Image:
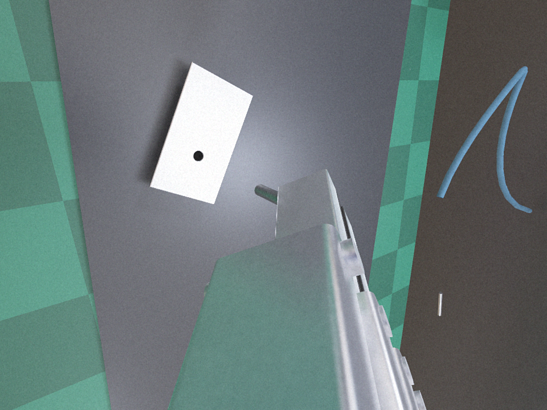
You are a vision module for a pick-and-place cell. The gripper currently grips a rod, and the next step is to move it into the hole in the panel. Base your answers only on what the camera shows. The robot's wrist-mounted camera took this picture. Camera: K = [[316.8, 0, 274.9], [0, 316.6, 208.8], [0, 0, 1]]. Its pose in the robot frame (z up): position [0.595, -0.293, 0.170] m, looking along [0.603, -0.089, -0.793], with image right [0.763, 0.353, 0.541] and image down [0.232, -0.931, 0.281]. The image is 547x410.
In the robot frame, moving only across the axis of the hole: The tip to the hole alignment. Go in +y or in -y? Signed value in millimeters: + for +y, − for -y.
2
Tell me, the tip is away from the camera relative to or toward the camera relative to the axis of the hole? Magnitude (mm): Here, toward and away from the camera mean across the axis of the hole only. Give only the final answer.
toward, 2 mm
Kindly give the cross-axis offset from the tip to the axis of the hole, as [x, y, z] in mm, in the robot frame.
[2.2, 2.4, 0.0]
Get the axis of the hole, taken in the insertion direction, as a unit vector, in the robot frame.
[0.00, 0.00, -1.00]
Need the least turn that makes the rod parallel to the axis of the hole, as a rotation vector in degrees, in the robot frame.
[0, 0, 0]
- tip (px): (259, 189)
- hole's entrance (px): (198, 156)
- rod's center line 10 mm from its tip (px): (275, 197)
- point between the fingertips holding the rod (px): (316, 208)
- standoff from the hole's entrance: 68 mm
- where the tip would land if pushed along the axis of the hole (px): (193, 159)
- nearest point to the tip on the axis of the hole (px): (267, 185)
